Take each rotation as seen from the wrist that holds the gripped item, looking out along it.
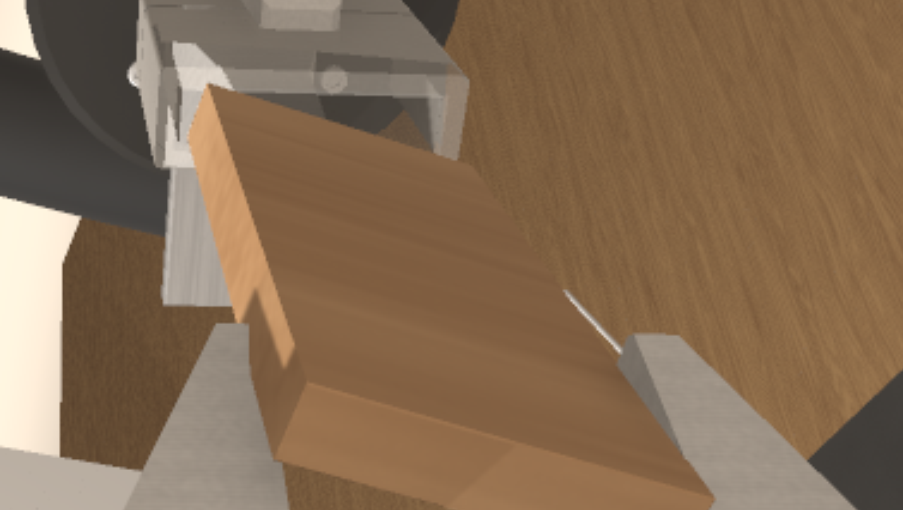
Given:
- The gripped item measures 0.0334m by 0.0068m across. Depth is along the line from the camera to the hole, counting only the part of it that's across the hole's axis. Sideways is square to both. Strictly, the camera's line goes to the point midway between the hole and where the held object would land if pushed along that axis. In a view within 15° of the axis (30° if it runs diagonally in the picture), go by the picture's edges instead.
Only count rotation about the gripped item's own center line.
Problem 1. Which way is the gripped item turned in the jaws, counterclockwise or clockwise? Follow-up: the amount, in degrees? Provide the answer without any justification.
Clockwise, 15.7°
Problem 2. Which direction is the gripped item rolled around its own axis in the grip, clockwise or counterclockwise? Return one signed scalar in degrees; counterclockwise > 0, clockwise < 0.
-15.7
